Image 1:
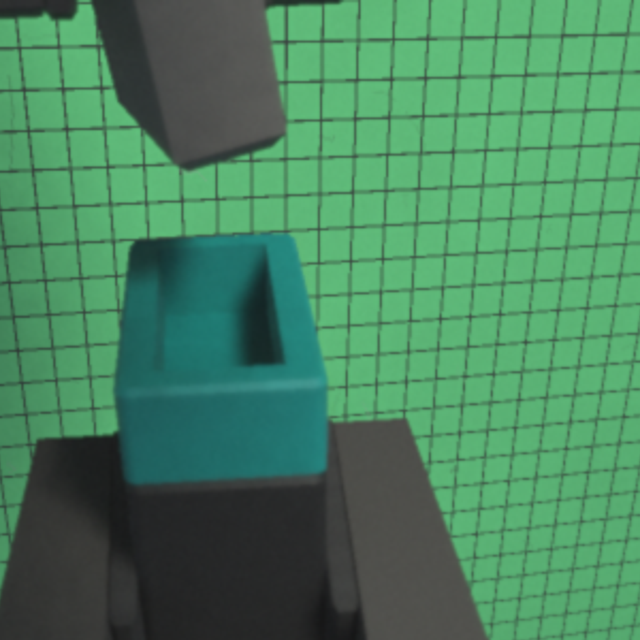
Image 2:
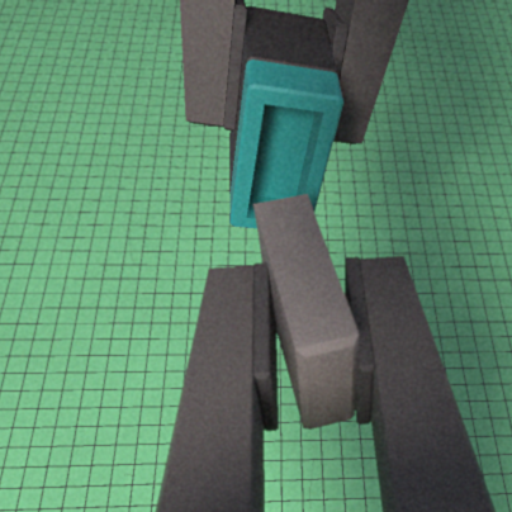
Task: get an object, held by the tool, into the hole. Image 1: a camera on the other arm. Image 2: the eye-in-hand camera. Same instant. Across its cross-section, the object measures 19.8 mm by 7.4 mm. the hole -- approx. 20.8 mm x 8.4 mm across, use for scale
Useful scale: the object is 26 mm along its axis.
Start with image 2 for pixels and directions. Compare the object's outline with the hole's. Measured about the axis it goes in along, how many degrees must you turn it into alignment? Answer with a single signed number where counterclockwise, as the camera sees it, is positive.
-14 degrees
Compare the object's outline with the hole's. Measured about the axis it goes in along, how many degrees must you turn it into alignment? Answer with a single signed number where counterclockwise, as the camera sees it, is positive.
-14 degrees
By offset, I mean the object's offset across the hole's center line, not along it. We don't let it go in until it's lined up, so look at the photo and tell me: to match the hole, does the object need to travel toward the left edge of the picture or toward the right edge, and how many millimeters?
Toward the right edge, 0.8 mm
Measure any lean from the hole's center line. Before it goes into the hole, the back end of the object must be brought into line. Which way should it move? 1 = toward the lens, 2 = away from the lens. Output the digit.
1
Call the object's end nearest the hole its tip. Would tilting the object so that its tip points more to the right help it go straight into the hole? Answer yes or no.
yes
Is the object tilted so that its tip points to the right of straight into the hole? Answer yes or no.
no
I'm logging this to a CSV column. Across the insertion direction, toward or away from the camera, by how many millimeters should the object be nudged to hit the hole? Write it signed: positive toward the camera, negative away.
5.9
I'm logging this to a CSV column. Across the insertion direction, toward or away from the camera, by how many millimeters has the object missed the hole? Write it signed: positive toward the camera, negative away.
-5.9
